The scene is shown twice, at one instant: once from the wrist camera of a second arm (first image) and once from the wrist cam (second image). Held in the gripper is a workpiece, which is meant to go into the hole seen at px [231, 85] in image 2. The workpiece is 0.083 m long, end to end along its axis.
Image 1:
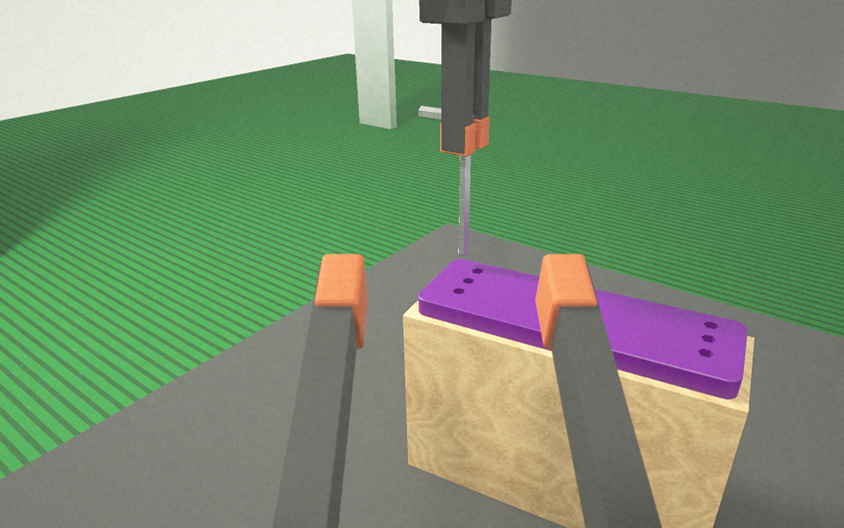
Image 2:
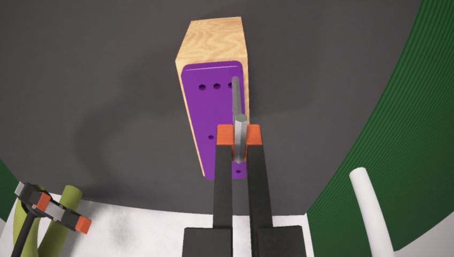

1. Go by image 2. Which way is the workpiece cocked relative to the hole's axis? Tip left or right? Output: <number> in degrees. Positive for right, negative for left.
0

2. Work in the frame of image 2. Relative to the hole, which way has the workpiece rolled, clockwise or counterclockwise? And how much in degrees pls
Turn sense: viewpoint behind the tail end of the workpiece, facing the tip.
Hard to tell from this view: somewhere between 9° clockwise and 21° counterclockwise. A closer look or another angle would help.

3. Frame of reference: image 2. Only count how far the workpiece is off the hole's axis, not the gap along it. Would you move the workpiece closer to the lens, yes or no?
No
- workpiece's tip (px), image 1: (463, 253)
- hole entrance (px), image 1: (477, 271)
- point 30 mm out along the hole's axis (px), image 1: (479, 223)
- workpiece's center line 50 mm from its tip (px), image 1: (465, 172)
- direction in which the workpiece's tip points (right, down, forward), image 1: [0.01, 0.88, 0.47]
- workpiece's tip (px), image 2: (235, 79)
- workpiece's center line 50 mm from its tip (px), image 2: (237, 120)
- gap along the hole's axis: 7.1 mm
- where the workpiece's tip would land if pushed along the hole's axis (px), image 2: (235, 74)
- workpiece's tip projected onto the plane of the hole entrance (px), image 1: (463, 264)

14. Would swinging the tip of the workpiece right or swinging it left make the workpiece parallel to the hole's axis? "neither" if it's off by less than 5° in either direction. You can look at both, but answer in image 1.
neither
